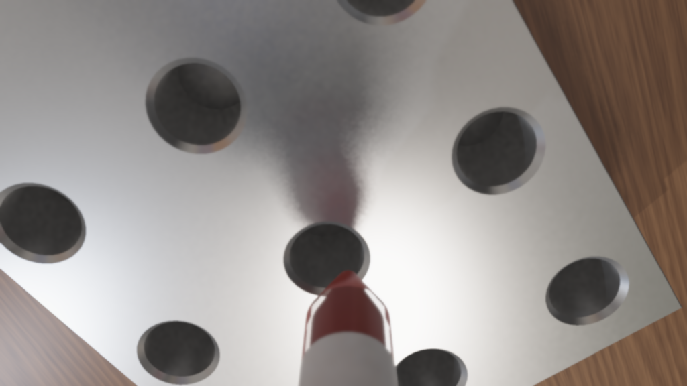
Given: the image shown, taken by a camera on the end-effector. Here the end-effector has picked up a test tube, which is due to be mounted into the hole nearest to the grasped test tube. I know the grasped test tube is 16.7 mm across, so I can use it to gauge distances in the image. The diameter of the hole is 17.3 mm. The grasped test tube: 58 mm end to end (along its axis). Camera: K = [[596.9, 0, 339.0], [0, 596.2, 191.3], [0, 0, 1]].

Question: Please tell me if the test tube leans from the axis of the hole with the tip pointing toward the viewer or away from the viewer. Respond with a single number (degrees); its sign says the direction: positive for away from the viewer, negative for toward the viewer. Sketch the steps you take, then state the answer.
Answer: If it were straight, the test tube would be seen about 34° from end-on
It's seen about 34° from end-on
Its rear end leans 34 - 34 = 0°
Answer: 0
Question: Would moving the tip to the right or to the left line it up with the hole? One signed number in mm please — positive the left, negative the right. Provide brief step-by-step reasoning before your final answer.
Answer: Tip at [348, 278], hole at [327, 260]
Gap along the axis ≈ 6.7 mm
Pushed straight in, it lands at [346, 262]
Its miss has a component of 19.0 px to the right
Scale that way ≈ 4.39 px/mm
Offset = 19.0 / 4.39 = 4.3 mm
Answer: +4.3
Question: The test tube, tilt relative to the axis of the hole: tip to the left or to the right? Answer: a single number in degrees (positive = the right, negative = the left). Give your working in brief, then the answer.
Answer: Tip at [348, 278]
30 mm back along its center line: [347, 375]
If it were straight, that would be at [358, 376]
The difference has a component of 10.4 px to the left
At about 5.78 px/mm, that's 10.4 / 5.78 = 1.8 mm
Its rear end leans asin(1.8 / 30) = 3° that way, so its tip points to the right
Answer: +3
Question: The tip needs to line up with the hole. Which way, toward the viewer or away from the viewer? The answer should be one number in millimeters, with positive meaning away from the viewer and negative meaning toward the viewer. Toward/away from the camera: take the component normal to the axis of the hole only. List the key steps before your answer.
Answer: Tip at [348, 278], hole at [327, 260]
Gap along the axis ≈ 6.7 mm
Pushed straight in, it lands at [346, 262]
Its miss has a component of 3.5 px away from the viewer
Scale that way ≈ 3.73 px/mm
Offset = 3.5 / 3.73 = 0.9 mm
Answer: -0.9
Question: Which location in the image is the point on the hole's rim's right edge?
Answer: [364, 257]
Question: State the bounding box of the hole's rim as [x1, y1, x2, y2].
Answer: [289, 227, 364, 291]
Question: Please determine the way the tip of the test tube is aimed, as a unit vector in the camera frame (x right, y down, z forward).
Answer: [0.01, -0.43, 0.90]
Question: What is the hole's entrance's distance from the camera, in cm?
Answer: 13.7 cm
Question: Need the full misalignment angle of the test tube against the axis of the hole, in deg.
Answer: 3 deg
